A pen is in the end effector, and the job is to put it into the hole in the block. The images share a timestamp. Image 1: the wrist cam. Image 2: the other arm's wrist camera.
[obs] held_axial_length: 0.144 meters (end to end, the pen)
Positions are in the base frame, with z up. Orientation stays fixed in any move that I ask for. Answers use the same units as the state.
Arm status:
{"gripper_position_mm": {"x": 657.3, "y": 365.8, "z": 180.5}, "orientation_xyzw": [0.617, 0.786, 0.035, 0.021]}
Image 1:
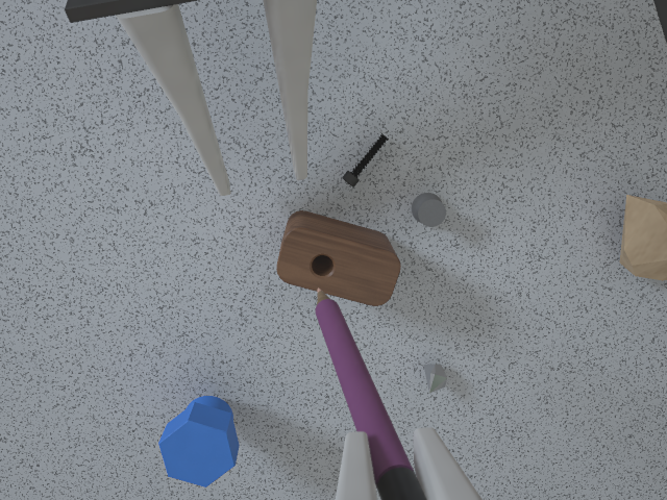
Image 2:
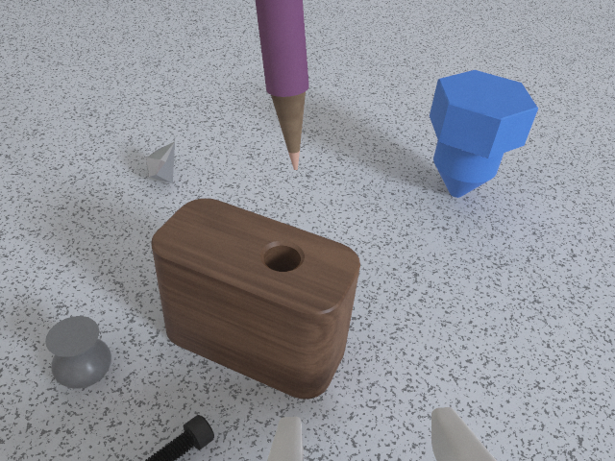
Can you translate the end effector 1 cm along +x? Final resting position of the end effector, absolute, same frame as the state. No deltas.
{"x": 667.3, "y": 365.8, "z": 180.5}

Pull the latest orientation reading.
[0.617, 0.786, 0.035, 0.021]
